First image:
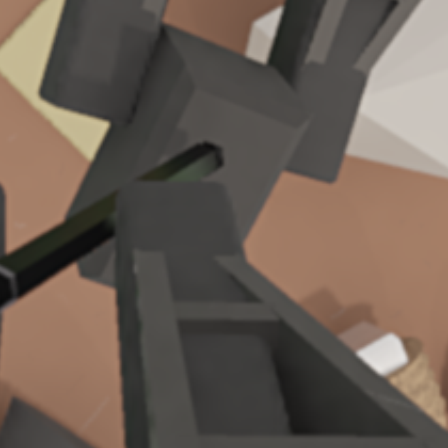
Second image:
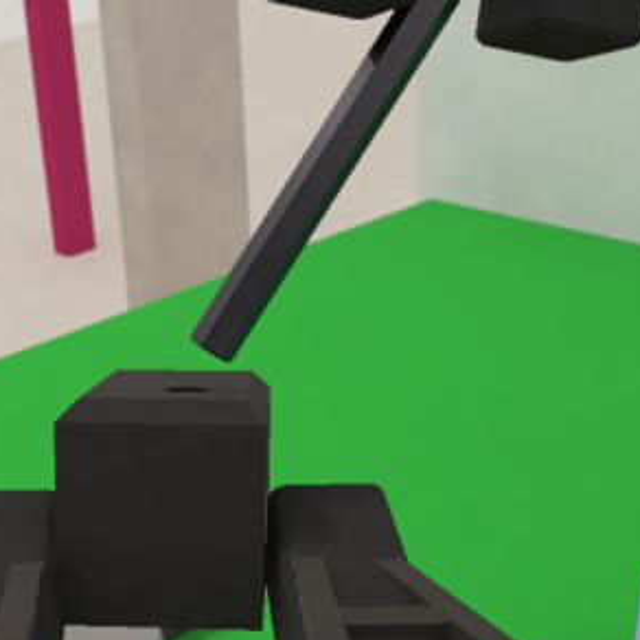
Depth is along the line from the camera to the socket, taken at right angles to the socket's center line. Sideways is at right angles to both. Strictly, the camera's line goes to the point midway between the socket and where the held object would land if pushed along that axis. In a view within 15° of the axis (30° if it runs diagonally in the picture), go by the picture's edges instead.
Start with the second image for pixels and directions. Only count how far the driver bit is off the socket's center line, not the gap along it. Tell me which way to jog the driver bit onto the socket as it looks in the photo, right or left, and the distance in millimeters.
Left, 1 millimeter
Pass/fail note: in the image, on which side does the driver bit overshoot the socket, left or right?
Right
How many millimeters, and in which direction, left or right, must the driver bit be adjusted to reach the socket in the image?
1 mm, left
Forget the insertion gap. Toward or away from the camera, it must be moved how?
Away from the camera
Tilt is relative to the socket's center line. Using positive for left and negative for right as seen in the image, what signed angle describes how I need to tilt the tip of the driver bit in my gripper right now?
-32°
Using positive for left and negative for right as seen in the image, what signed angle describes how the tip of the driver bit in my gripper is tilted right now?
32°
